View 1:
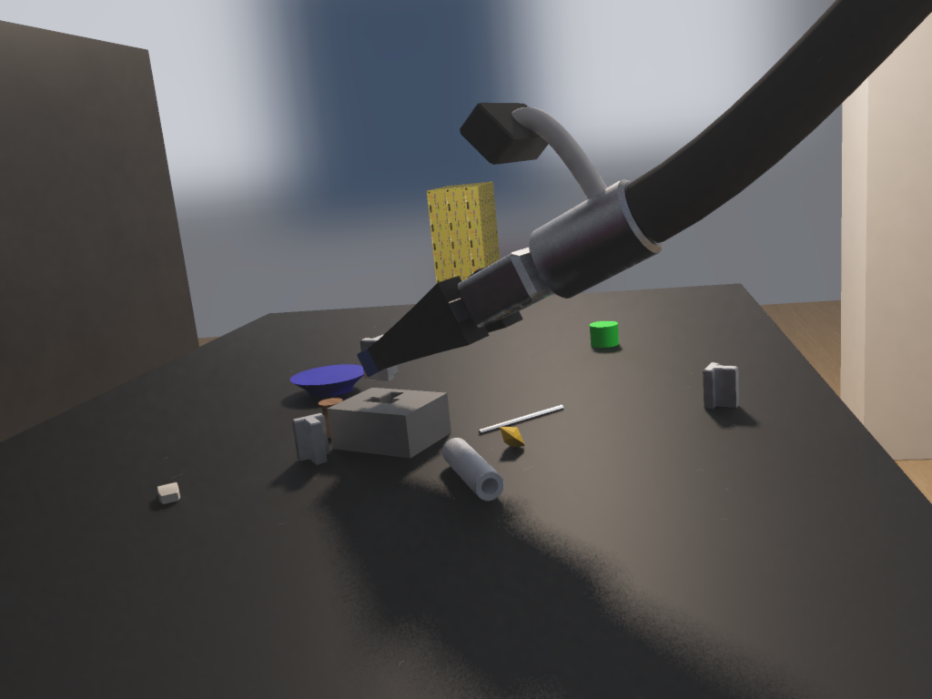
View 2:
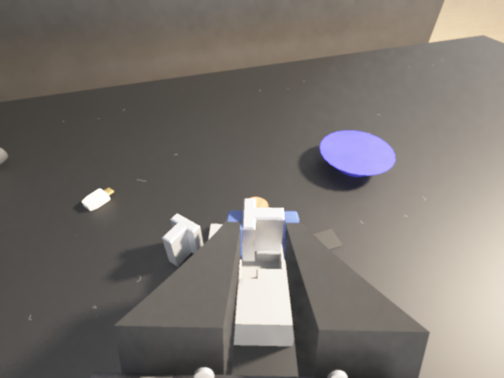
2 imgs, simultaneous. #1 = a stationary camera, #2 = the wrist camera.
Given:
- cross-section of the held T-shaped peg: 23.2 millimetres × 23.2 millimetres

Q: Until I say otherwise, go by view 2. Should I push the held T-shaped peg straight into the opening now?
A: Yes. It's lined up and straight, so push it straight in.

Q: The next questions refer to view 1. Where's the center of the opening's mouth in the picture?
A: (387, 397)

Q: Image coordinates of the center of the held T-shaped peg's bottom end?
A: (385, 377)

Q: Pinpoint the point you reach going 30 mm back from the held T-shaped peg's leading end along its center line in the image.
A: (381, 339)

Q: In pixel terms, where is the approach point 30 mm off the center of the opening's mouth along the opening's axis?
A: (382, 360)

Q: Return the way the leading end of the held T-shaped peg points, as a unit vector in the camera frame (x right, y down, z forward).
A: [0.09, 0.97, 0.22]

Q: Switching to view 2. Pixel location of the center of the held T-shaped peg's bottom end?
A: (261, 246)

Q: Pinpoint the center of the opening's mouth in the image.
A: (260, 260)

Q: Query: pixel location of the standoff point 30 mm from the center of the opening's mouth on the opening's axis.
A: (261, 232)

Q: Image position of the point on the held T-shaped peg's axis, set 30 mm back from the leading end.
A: (263, 215)

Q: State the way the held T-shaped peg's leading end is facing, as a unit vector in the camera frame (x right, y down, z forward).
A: [0.00, 0.72, 0.70]

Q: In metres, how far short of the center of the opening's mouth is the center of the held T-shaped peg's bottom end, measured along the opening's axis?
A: 0.0162 m

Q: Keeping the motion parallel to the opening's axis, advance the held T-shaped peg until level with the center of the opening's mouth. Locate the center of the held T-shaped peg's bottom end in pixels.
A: (261, 260)

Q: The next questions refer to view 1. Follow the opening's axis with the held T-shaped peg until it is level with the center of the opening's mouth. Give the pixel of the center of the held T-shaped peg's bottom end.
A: (387, 397)
